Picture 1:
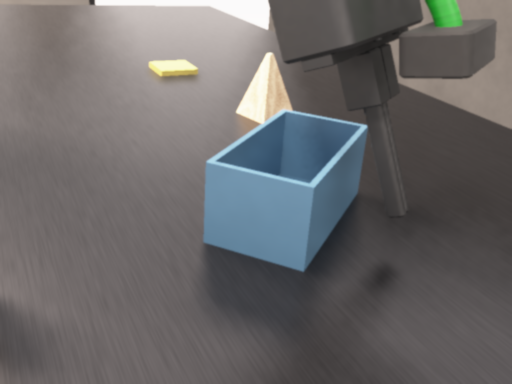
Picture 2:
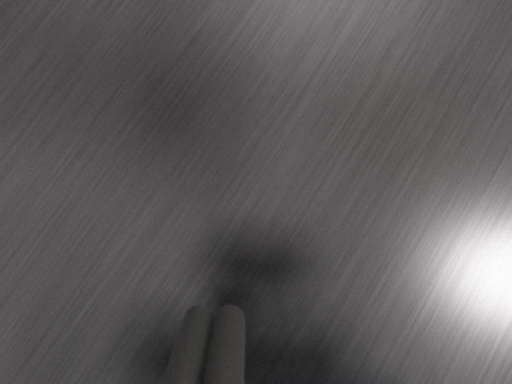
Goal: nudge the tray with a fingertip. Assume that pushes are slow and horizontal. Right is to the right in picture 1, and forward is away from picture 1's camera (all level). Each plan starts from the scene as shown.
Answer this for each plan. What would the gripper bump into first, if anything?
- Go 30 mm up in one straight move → Nothing
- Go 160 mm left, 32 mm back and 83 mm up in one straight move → The tray
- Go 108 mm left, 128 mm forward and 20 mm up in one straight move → The tray
